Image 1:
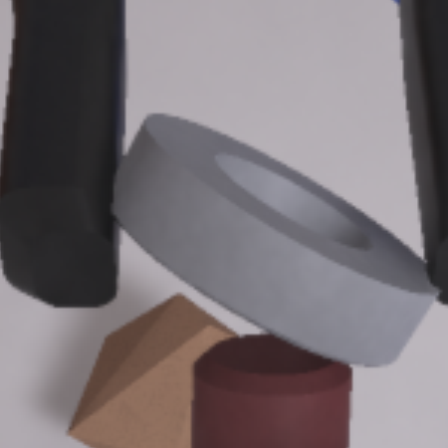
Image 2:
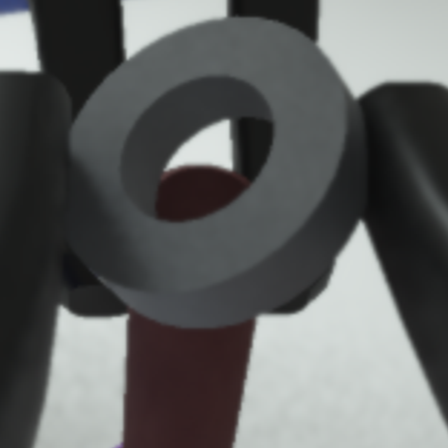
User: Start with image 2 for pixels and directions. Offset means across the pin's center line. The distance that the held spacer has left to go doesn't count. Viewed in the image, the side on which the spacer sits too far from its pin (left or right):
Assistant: Right
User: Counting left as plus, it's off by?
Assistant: -1 mm
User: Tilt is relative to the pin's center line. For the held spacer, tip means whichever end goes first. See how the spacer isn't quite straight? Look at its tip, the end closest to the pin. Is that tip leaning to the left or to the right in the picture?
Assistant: Right
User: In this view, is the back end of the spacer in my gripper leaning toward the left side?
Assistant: Yes
